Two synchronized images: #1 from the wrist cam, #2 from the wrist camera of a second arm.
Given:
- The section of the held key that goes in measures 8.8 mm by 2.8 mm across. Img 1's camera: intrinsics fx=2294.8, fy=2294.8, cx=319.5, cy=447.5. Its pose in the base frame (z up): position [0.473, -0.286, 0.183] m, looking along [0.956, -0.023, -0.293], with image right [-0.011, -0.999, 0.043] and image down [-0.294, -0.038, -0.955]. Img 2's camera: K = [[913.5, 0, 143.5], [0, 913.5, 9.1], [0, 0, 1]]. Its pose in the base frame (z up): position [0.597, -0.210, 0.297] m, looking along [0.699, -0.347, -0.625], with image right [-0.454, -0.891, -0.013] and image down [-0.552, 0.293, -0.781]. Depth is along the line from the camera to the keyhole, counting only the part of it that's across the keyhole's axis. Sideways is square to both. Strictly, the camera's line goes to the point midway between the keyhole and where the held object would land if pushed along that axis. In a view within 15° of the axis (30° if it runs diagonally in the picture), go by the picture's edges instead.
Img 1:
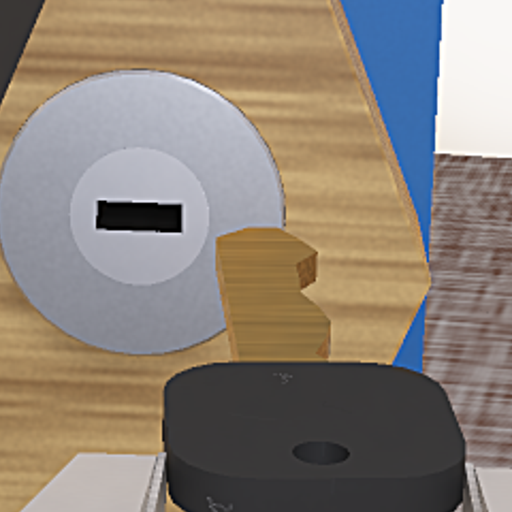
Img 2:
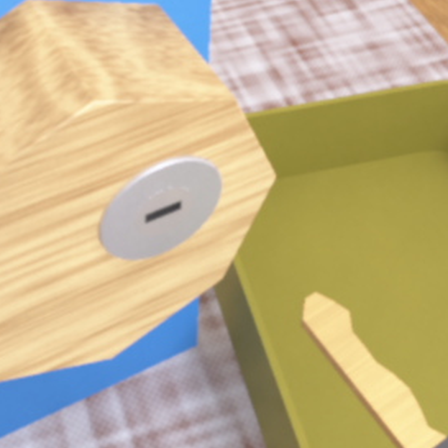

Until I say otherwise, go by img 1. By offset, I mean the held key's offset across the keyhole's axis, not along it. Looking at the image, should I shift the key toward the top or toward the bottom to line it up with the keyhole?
Shift it toward the bottom of the image.
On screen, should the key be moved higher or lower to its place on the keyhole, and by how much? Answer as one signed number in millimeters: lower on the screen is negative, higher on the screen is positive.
-4.9 mm
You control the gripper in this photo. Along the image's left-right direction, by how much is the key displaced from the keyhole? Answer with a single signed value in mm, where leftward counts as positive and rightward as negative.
-13.8 mm
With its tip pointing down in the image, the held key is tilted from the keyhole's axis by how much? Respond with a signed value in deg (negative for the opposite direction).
-7.3
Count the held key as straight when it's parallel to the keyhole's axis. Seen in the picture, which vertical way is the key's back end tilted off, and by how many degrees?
Down, 7.3°
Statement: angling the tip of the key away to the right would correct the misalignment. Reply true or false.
true
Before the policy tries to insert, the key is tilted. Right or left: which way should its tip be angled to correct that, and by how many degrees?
Right, 5.9 degrees
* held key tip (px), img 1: [262, 241]
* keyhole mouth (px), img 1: [139, 216]
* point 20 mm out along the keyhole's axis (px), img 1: [124, 257]
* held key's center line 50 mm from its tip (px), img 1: [319, 475]
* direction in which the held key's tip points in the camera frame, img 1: [-0.10, -0.41, 0.91]
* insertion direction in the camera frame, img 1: [0.00, -0.29, 0.96]
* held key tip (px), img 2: [309, 298]
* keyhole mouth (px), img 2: [163, 211]
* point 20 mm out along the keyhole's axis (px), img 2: [207, 280]
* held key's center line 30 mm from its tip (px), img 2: [417, 433]
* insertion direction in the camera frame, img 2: [-0.45, -0.56, 0.70]
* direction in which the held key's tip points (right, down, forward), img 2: [-0.54, -0.61, 0.58]
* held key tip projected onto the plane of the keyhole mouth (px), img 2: [217, 174]
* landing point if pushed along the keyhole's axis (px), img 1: [270, 170]
